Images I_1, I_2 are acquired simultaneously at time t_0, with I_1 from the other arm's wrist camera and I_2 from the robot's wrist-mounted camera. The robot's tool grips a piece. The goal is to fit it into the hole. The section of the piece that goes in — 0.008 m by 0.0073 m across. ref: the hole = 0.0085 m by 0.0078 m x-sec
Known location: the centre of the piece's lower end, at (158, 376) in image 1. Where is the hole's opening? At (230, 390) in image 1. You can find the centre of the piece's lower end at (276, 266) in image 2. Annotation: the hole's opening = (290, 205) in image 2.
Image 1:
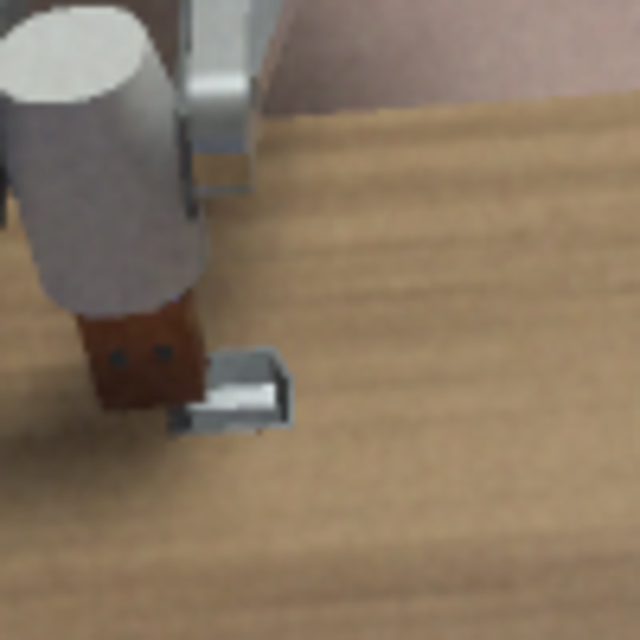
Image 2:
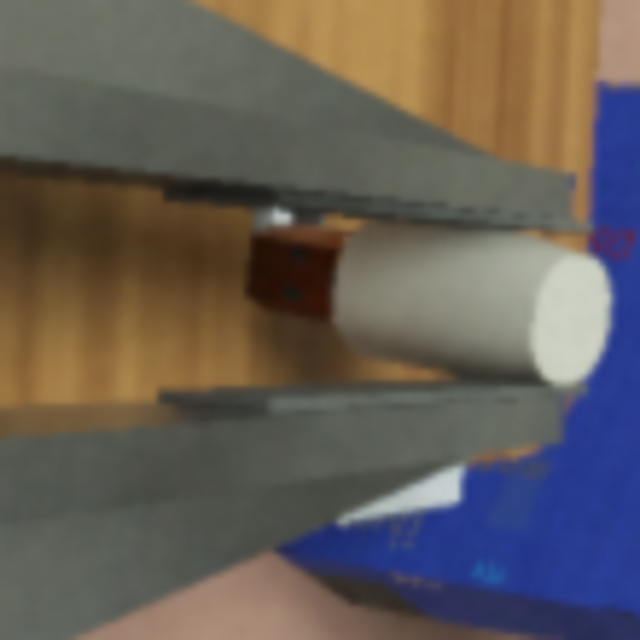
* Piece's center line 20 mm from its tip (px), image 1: (104, 180)
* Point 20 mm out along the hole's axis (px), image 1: (200, 194)
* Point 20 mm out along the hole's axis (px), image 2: (471, 218)
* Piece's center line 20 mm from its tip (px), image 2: (455, 298)
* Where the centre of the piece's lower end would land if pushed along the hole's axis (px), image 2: (272, 265)
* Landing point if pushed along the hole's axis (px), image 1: (158, 379)

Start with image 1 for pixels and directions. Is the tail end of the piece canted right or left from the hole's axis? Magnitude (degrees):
Left, 4°

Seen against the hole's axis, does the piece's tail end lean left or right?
Left

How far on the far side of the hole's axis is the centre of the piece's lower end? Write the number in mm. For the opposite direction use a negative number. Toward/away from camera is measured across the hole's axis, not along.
2

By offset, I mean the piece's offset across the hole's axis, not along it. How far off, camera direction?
2 mm too far from the camera.

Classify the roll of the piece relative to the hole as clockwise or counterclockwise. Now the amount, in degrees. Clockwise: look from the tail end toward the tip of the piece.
Clockwise, 1°

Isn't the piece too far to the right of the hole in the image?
No

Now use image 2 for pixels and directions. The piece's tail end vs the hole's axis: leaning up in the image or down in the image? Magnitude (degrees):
Down, 4°

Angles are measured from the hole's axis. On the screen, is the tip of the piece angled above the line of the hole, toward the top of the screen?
Yes
